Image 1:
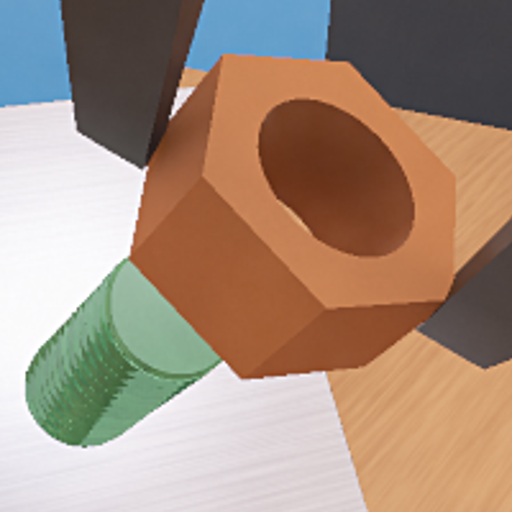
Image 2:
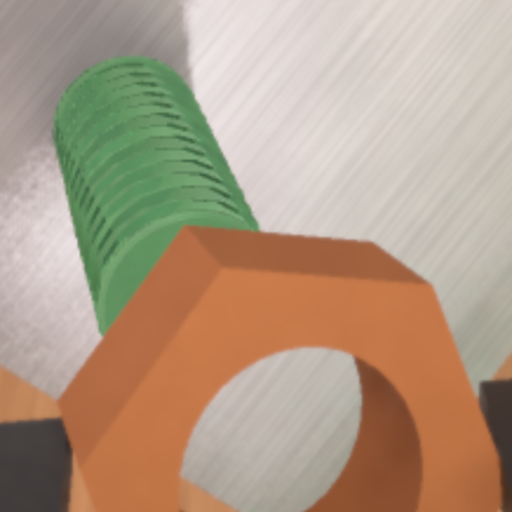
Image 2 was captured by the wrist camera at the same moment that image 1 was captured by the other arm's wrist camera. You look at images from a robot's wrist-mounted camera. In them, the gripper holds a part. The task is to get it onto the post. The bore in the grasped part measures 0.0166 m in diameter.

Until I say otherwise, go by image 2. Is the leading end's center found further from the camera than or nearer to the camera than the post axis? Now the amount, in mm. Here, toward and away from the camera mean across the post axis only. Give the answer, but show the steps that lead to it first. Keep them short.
Image 2: leading end at [254, 411], post at [189, 298]
Image 1: leading end at [256, 255], post at [174, 309]
Let g be the gap along the axis, d the offset away from image 2's camera, and s the offset to the right in image 2
s ≈ 1.7 mm
In image 2 it looks 9.1 mm out along the axis: 0.53 g + 0.85 d - 0.01 s = 9.1
In image 1 it looks 9.3 mm out along the axis: 0.46 g - 0.76 d + 0.46 s = 9.3
Solving: g = 17.8 mm, d = -0.4 mm
Answer: 0.4 mm nearer

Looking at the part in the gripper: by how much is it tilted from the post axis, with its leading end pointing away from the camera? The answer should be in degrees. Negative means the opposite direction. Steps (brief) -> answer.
Leading end at [254, 411]
10 mm back along its center line: [289, 460]
If it were straight, that would be at [289, 500]
The difference has a component of 31.9 px nearer to the camera
At about 12.75 px/mm, that's 31.9 / 12.75 = 2.5 mm
Its tail end leans asin(2.5 / 10) = 14° that way, so its leading end points further from the camera
Answer: 14

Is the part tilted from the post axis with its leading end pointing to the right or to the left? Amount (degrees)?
5° left
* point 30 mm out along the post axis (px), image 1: [295, 204]
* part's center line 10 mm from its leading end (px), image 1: [315, 198]
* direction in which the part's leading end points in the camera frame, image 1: [-0.47, 0.45, 0.76]
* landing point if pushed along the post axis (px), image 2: [206, 286]
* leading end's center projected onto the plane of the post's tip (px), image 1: [189, 311]
